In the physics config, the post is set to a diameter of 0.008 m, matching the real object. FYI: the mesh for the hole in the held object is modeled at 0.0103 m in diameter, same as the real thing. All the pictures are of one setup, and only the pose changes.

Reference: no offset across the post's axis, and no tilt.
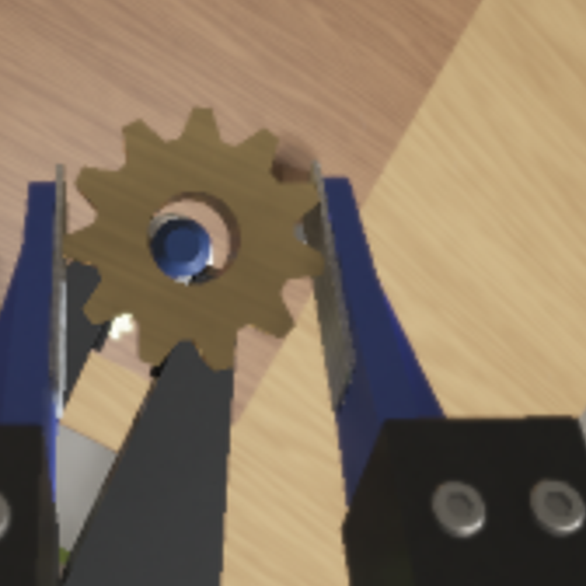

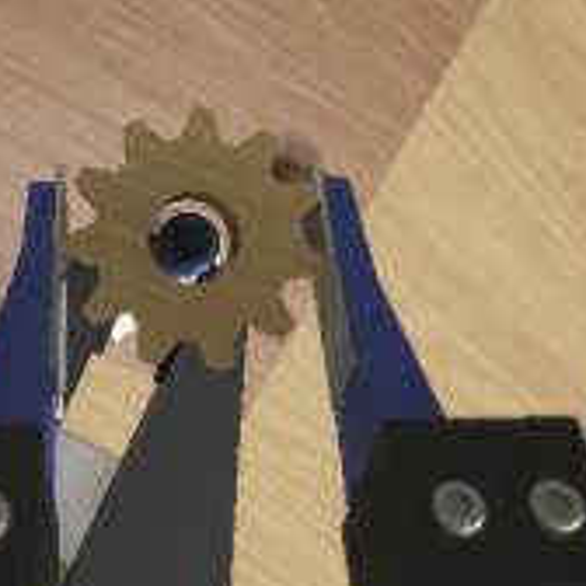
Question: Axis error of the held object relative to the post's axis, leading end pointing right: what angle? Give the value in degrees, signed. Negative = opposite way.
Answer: 0
